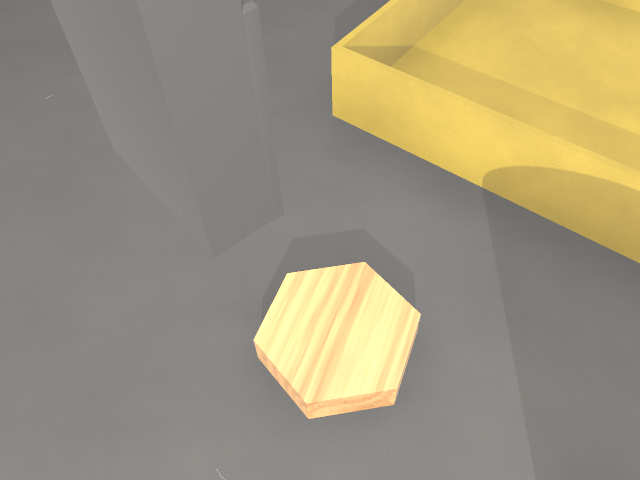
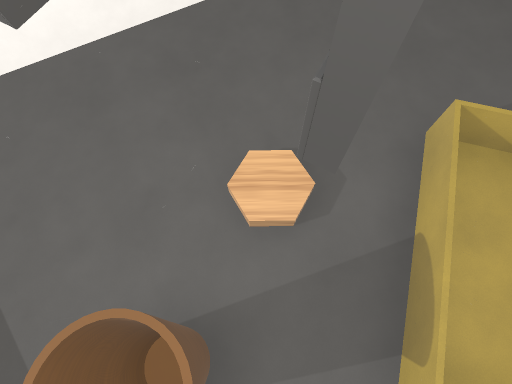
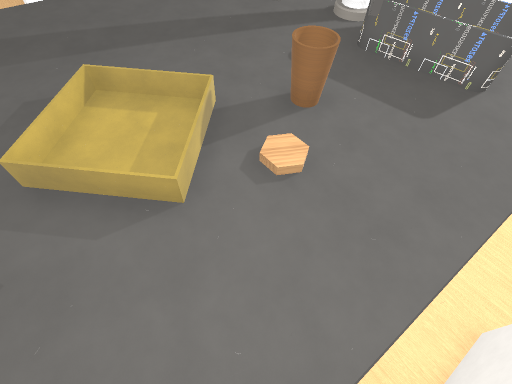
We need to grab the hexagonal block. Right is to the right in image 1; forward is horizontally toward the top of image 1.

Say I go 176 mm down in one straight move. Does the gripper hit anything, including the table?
Yes.
